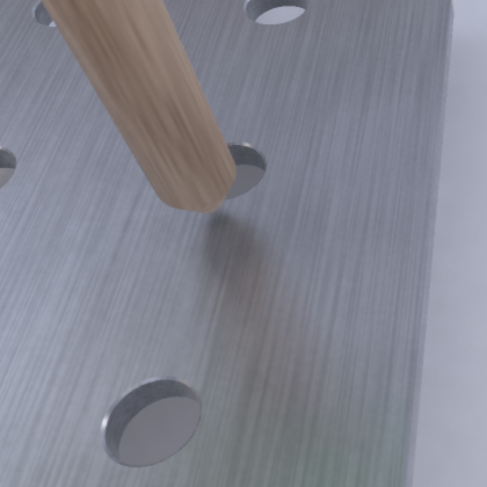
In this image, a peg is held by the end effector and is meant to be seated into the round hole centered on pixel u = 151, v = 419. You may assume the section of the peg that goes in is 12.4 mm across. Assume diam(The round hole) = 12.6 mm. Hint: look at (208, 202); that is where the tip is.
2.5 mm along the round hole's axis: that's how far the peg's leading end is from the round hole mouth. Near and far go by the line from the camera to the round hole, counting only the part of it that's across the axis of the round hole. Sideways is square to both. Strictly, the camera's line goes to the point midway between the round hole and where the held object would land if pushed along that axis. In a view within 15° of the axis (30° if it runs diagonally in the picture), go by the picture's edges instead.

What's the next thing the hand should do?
Swing the peg's upper end 5.6 degrees to the far side, pivoting on its tip. Shift the peg 0.0216 m left and 0.0295 m to the near side. Then slide it straight in.
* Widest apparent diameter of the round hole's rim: 104 px
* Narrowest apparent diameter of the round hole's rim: 75 px
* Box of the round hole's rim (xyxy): [103, 378, 198, 464]
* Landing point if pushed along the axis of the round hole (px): (213, 211)
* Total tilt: 5.9 degrees
